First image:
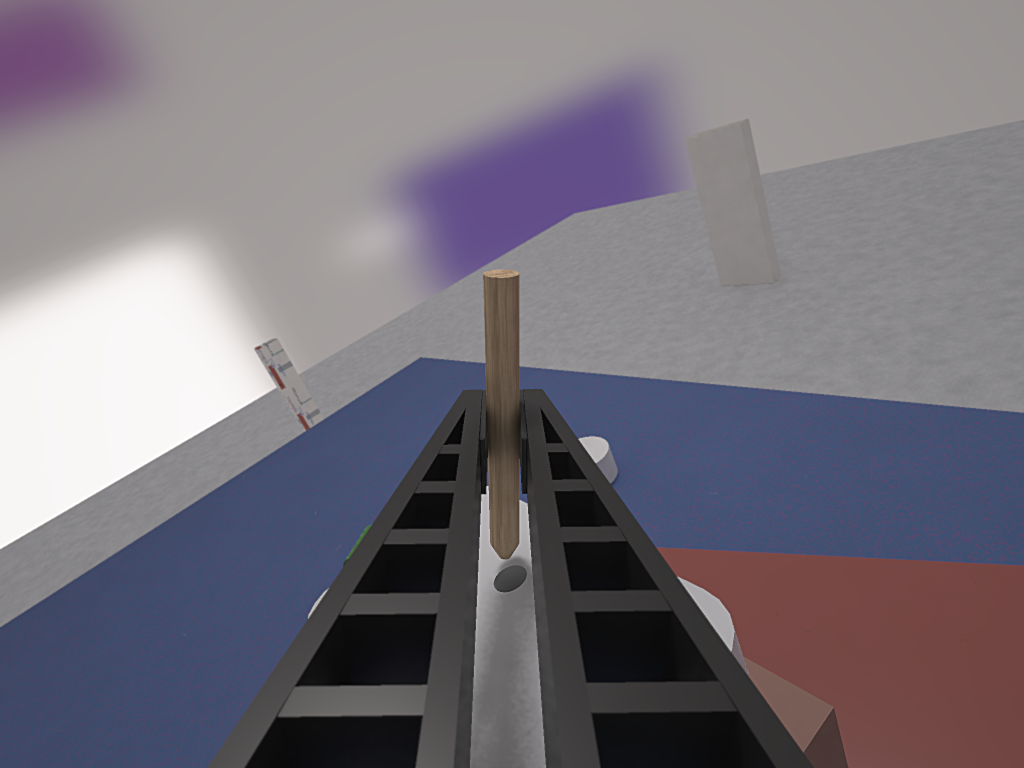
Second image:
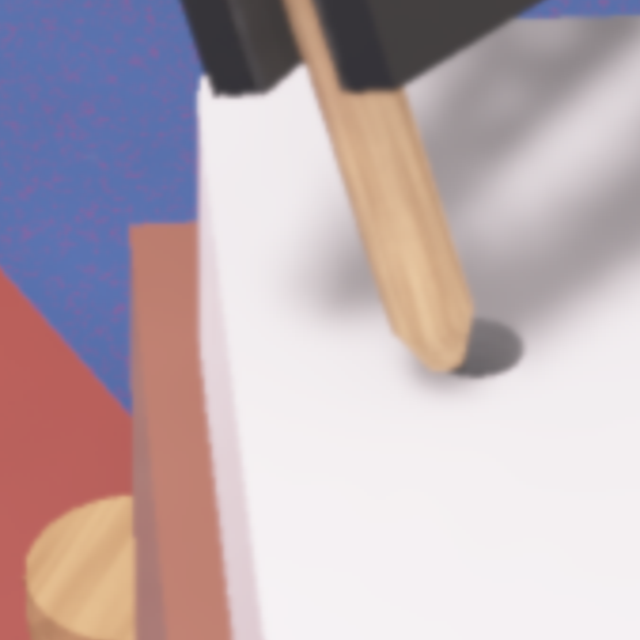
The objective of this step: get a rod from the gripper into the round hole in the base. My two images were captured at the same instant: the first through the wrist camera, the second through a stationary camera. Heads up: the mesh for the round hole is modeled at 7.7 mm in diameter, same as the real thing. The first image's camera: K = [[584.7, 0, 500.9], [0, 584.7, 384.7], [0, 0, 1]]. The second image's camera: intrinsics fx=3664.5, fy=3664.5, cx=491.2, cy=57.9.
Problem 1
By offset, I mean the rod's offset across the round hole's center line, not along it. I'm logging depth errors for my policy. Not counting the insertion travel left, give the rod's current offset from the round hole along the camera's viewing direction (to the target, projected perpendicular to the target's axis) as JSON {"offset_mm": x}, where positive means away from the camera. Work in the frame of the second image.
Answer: {"offset_mm": -4.8}
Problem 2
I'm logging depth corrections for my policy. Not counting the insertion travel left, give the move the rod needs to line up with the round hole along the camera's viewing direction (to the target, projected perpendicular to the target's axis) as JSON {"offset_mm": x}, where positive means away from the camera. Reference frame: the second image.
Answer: {"offset_mm": 4.8}
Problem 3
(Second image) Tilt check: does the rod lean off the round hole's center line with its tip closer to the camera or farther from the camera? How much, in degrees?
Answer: 10° closer
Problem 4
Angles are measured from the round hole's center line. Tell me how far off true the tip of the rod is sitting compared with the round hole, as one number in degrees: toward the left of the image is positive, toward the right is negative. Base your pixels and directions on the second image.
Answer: -18°
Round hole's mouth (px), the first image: [510, 578]
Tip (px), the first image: [505, 555]
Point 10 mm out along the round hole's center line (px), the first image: [492, 543]
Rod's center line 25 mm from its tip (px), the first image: [503, 457]
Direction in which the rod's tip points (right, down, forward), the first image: [0.01, 0.92, 0.40]
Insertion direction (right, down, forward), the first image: [0.37, 0.85, 0.37]
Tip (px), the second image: [446, 362]
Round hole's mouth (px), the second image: [475, 347]
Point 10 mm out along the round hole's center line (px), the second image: [480, 240]
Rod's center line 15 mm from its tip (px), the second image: [390, 186]
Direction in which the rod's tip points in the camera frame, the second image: [0.27, 0.89, 0.36]
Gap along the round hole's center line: 2.1 mm
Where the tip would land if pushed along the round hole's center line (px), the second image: [445, 384]
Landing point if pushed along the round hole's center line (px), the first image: [508, 562]
